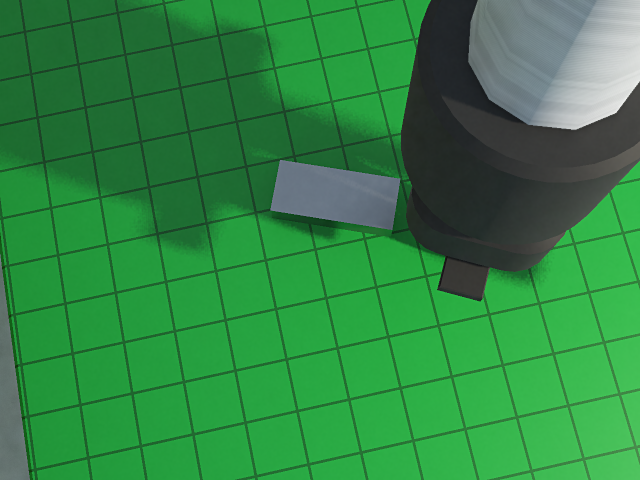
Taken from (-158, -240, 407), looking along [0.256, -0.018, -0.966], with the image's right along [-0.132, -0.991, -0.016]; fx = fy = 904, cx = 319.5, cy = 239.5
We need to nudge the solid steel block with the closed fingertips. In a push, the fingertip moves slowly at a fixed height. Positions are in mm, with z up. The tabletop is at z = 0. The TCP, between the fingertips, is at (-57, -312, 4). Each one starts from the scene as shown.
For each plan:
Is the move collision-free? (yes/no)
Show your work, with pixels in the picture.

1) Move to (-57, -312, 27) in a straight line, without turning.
Path of the gripper's tip: (460, 234) to (467, 220)
Height above the table: 4 mm to 27 mm
Nothing is in the way.
Answer: yes

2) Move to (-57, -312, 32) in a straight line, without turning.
Path of the gripper's tip: (460, 234) to (468, 217)
Height above the table: 4 mm to 32 mm
Nothing is in the way.
Answer: yes

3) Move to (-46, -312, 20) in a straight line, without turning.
Path of the gripper's tip: (460, 234) to (459, 201)
Height above the table: 4 mm to 20 mm
Nothing is in the way.
Answer: yes
